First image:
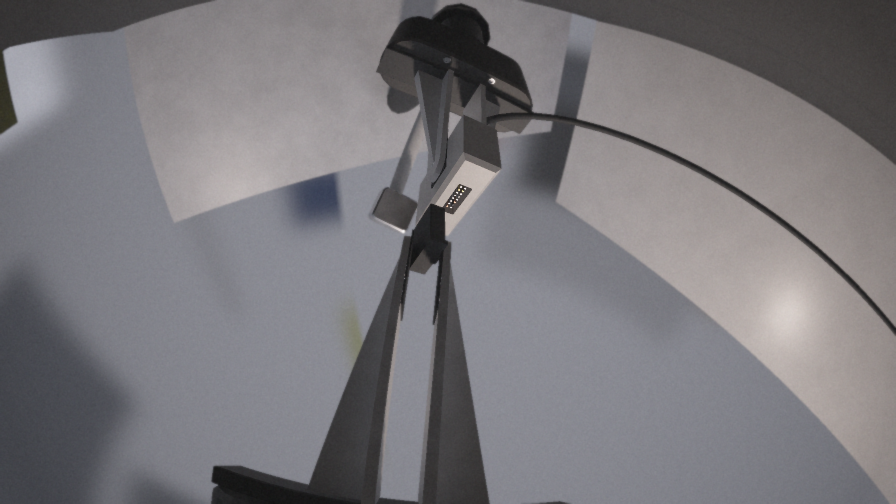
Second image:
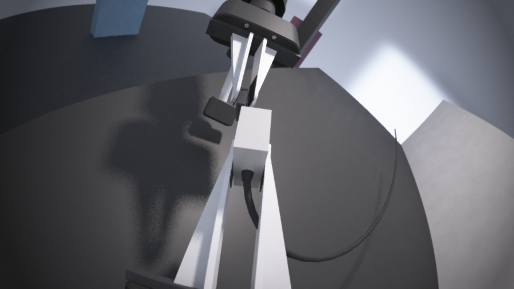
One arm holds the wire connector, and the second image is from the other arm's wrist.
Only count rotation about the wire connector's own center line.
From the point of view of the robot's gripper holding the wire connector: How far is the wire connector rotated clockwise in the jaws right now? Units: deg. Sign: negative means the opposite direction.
+20
